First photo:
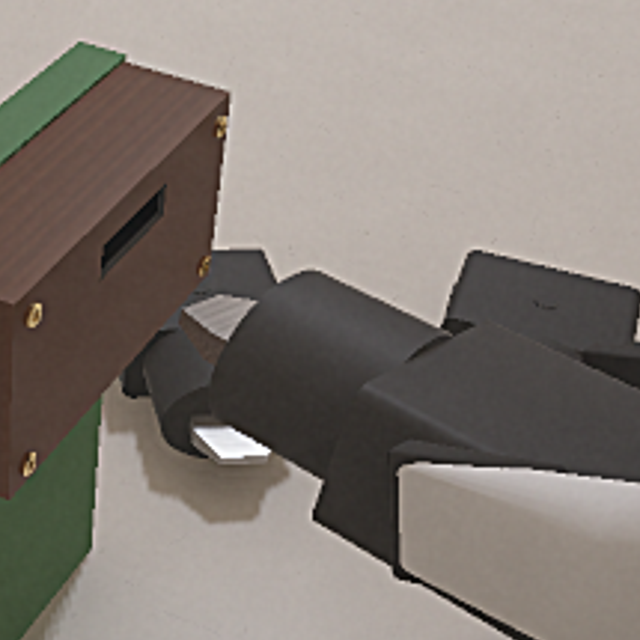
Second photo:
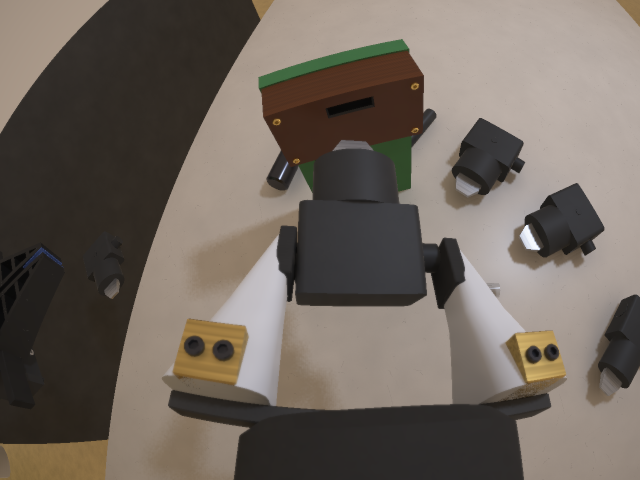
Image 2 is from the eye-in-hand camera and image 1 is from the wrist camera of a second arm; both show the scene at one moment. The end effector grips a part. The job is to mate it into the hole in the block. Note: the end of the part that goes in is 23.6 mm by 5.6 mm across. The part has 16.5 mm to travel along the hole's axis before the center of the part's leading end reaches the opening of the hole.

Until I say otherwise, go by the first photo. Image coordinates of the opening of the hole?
(134, 230)
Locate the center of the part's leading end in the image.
(199, 308)
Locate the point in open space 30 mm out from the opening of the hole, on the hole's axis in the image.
(281, 281)
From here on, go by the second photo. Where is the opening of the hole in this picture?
(350, 107)
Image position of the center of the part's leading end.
(353, 142)
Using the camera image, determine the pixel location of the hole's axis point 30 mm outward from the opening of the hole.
(364, 148)
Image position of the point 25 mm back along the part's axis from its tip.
(355, 182)
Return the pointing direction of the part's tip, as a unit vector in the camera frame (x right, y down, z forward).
[0.02, -0.93, 0.38]
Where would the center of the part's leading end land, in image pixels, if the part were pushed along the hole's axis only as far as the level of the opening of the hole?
(346, 121)
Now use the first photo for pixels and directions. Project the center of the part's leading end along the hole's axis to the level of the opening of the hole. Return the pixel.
(121, 280)
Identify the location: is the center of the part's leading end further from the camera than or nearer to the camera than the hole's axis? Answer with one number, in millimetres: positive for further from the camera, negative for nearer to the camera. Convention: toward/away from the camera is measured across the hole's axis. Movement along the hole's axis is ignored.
3.0
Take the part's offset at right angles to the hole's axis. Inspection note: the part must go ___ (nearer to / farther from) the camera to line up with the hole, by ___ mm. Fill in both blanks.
Nearer to, 3.0 mm
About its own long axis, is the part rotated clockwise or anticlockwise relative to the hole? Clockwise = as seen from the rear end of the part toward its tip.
Clockwise
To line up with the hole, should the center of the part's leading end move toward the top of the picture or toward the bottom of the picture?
Up
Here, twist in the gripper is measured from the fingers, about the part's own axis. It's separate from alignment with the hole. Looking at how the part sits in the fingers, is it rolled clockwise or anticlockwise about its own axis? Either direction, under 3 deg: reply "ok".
ok
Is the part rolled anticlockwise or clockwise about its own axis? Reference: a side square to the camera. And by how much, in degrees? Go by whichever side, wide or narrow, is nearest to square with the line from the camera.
26 deg anticlockwise
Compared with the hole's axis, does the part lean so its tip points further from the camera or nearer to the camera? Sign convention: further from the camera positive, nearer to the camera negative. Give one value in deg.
8
